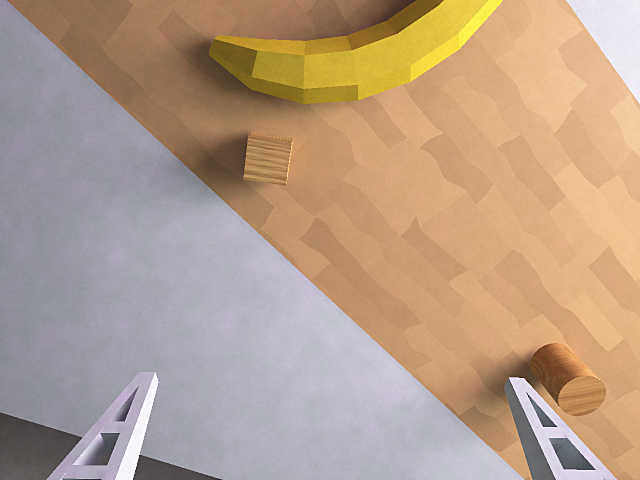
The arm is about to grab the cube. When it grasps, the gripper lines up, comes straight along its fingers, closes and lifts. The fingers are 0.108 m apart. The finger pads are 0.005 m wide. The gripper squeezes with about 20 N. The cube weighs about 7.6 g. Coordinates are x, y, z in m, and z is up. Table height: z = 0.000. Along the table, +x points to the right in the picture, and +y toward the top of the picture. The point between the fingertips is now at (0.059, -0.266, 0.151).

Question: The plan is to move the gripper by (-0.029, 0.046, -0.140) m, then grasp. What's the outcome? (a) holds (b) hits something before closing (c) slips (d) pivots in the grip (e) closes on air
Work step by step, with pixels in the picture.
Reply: Open fingertips: (173, 157) and (365, 163)
Their height above the table: 0.011 m
Way in: clear.
The fingers overlap it by 0.014 m from their tips.
Width at the pads: 0.024 m
Once gripped, the pads press on it head-on.
Weight: about 7.6 g
Center of mass: (269, 158)
The pads can hold that.
Answer: a
